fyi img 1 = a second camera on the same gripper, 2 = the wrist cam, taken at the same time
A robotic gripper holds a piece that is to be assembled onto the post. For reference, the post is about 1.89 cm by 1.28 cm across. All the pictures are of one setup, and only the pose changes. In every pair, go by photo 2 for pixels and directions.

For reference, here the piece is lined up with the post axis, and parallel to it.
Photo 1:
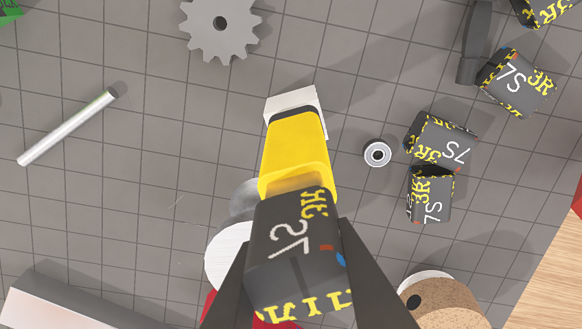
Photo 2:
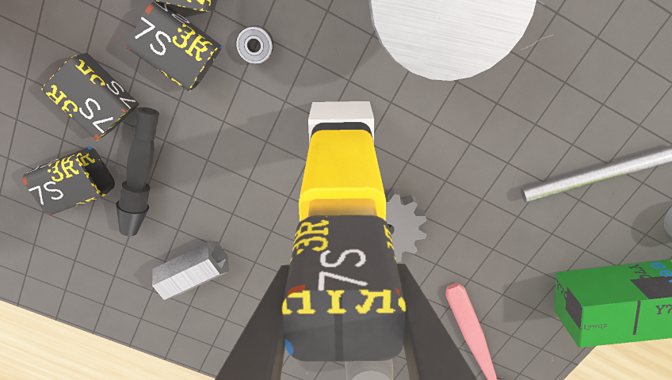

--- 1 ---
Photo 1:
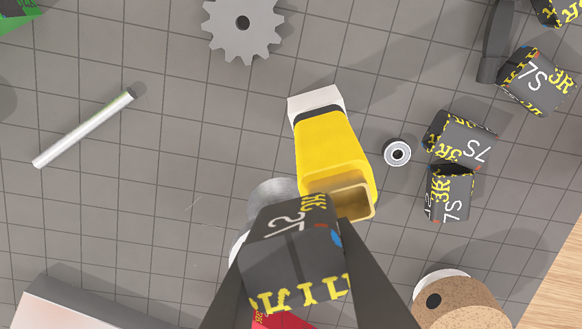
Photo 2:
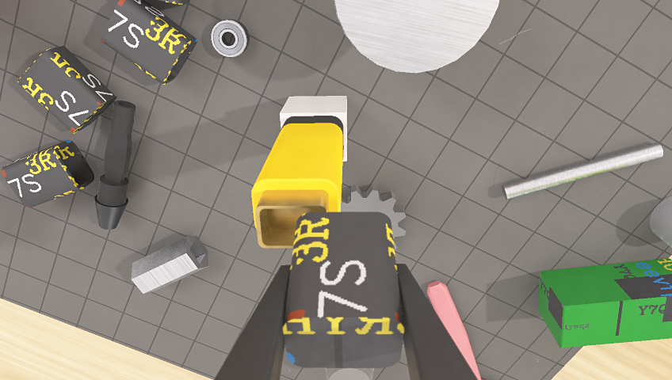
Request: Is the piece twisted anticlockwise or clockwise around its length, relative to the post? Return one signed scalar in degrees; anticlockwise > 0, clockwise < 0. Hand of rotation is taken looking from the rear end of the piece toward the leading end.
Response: 0
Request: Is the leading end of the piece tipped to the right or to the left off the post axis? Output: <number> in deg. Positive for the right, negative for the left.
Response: -3
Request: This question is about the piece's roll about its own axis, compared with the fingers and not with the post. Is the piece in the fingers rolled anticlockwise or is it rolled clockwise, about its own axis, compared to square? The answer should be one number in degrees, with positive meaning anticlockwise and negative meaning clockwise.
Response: 0
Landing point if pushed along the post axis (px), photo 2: (344, 228)
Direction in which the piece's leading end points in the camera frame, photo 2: [0.02, -0.62, 0.79]
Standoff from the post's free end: 4.8 mm
